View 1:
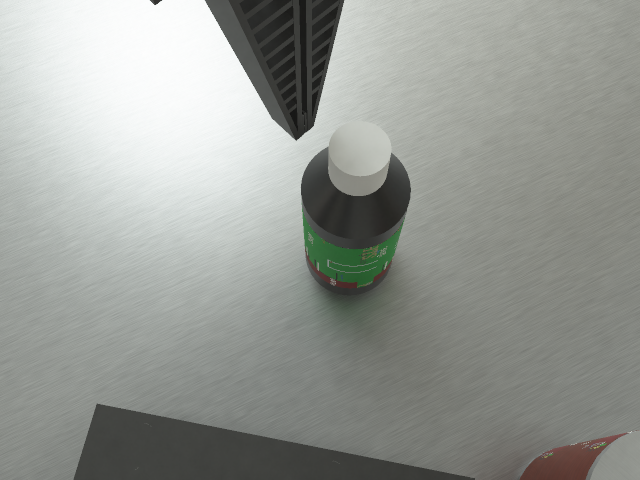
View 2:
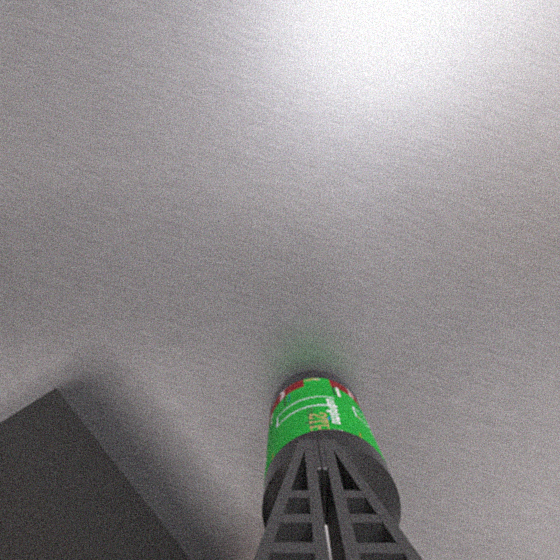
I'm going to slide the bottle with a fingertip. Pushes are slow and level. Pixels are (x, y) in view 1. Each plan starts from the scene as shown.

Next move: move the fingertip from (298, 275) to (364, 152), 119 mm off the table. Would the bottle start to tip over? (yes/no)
yes

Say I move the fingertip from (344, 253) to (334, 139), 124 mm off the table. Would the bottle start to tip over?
Yes.
